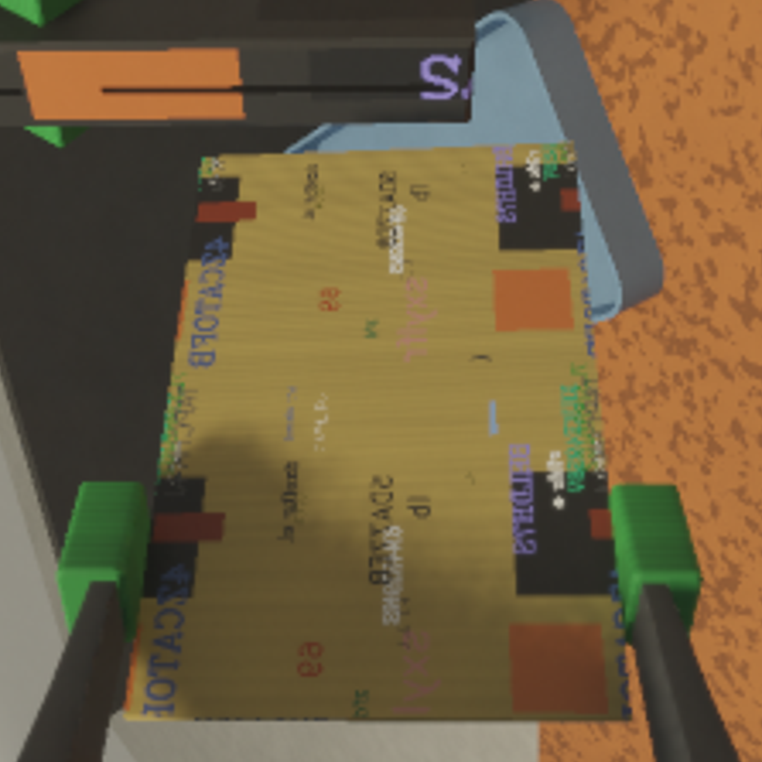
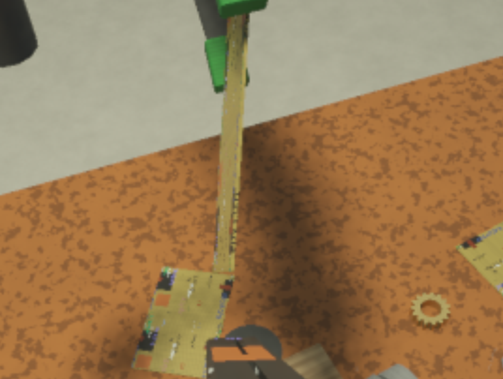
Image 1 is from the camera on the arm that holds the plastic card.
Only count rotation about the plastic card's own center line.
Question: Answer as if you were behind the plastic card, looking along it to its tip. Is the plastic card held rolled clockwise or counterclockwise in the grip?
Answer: Counterclockwise
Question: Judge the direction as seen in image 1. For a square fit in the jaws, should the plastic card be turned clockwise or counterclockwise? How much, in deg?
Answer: 4° clockwise
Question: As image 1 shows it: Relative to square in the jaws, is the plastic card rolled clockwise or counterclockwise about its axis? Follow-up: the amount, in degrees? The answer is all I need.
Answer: 4° counterclockwise
